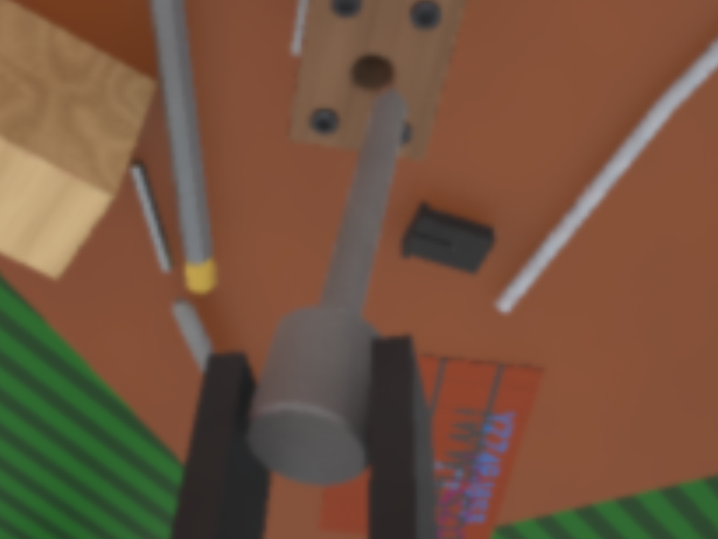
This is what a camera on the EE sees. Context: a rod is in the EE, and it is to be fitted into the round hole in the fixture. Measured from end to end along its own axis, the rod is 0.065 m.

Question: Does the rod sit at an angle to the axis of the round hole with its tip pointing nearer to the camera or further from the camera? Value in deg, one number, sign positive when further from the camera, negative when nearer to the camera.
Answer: -1

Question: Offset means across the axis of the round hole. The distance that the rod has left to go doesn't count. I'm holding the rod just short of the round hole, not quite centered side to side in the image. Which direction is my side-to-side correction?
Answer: Leftward.

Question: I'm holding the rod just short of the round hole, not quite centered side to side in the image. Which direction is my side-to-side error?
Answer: Rightward.

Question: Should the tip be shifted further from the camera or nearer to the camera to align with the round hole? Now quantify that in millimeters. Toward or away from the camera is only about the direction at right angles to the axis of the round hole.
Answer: 3.3 mm nearer

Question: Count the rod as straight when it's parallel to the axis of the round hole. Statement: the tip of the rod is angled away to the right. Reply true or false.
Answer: true

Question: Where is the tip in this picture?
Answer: (392, 96)

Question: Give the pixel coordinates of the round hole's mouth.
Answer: (371, 74)

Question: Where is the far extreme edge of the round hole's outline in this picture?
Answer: (371, 92)

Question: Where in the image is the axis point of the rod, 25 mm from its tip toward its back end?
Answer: (367, 199)

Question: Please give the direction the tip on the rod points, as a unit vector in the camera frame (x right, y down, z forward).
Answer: [0.23, -0.58, 0.78]

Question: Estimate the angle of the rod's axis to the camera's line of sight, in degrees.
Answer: 35

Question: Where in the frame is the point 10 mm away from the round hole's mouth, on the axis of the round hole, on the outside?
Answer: (371, 110)

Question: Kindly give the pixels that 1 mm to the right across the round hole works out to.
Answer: 6.4

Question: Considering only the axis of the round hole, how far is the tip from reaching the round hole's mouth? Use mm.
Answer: 1.1 mm

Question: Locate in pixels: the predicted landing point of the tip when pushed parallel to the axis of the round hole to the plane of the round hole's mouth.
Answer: (392, 92)
